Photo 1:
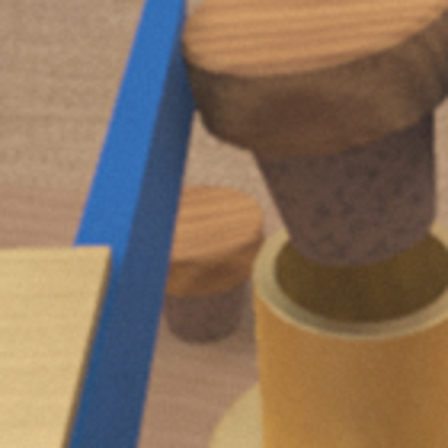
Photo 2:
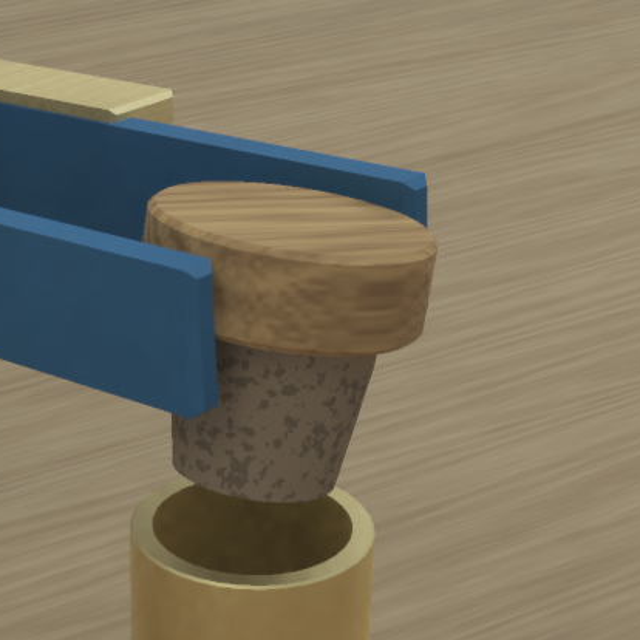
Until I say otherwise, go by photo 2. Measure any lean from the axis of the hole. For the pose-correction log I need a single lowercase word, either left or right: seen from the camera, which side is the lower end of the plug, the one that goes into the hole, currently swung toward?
left

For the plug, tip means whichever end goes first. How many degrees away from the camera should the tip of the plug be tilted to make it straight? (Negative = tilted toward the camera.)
8°

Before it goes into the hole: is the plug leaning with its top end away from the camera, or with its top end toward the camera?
away
